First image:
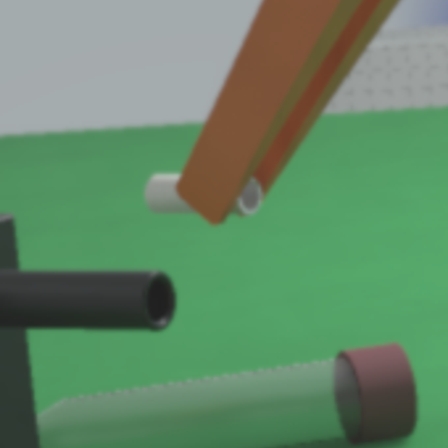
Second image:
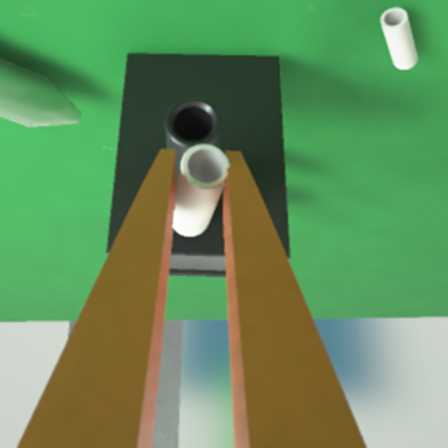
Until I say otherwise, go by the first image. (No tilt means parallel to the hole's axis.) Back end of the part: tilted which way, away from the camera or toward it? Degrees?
Toward the camera, 6.2°

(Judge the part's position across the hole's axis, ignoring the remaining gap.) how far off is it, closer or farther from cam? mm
closer, 3.9 mm

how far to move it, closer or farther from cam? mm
farther, 3.9 mm

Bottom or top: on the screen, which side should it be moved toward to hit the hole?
bottom
